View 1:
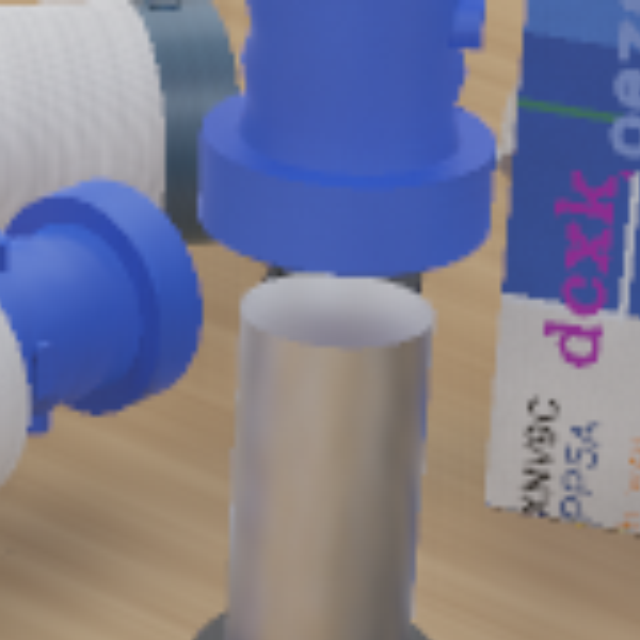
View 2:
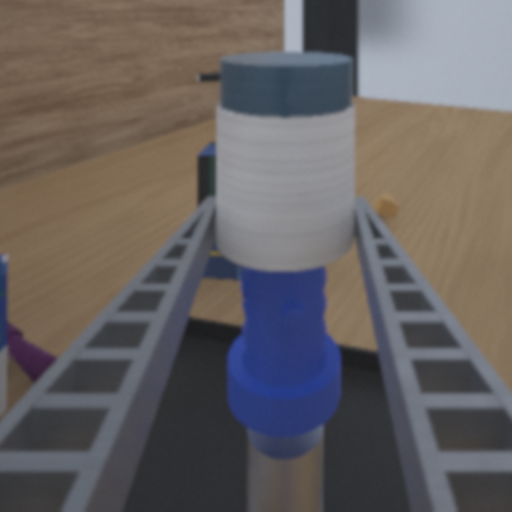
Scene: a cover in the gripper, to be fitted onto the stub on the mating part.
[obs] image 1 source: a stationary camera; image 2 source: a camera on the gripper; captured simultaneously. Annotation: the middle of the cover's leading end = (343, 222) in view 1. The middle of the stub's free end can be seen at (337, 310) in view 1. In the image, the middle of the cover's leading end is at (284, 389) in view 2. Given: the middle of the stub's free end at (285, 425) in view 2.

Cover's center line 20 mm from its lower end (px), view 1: (356, 19)
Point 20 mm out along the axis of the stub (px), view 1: (349, 112)
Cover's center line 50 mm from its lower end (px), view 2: (285, 194)
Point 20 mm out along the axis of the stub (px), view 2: (285, 346)
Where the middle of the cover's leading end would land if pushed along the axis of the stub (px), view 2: (284, 424)
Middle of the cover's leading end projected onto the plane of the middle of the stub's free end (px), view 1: (338, 309)
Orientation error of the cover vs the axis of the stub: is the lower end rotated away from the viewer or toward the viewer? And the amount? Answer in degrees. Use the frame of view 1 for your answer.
0 degrees
